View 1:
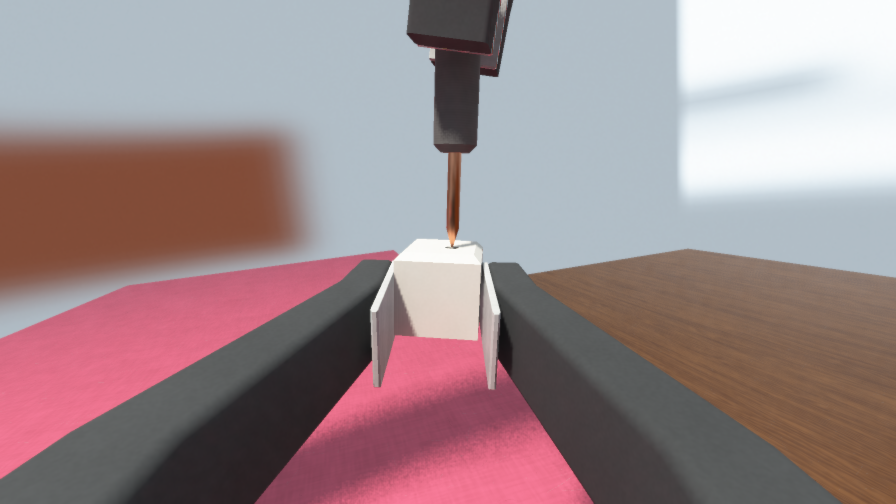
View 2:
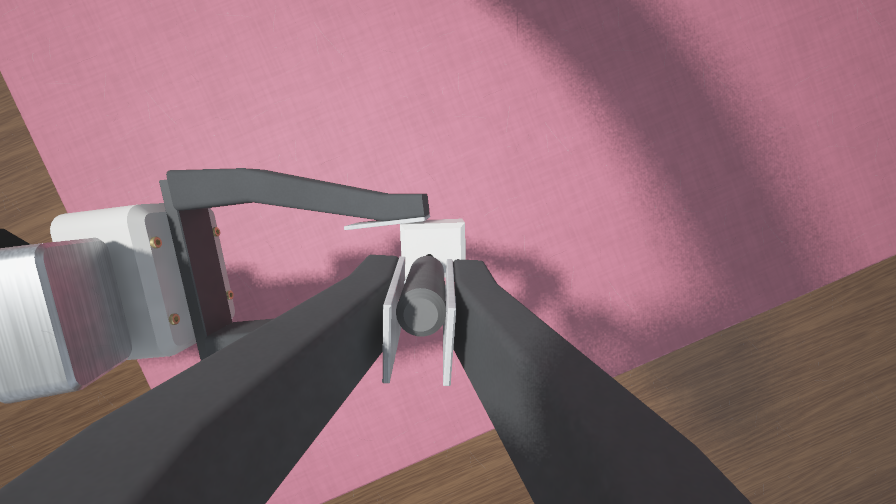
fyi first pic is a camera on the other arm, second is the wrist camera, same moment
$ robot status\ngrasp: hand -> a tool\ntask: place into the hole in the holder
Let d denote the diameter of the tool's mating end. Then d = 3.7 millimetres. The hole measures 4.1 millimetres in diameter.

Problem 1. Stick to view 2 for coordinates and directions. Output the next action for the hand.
It's lined up and straight, so push it straight in.

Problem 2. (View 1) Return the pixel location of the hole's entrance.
(452, 247)

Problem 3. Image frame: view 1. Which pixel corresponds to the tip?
(452, 247)

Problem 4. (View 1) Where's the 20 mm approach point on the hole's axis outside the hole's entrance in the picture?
(454, 178)

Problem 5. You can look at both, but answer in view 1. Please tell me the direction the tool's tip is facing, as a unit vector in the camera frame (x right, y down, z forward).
[-0.03, 0.98, 0.20]

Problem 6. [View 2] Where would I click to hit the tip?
(429, 258)

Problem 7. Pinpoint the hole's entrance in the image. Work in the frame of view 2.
(429, 258)

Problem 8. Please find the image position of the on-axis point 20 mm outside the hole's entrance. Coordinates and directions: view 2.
(427, 267)

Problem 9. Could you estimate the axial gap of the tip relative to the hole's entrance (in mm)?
0.2 mm

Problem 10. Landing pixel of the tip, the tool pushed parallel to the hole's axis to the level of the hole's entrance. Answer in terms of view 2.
(429, 258)

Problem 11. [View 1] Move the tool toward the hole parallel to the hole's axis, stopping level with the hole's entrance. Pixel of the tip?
(452, 247)
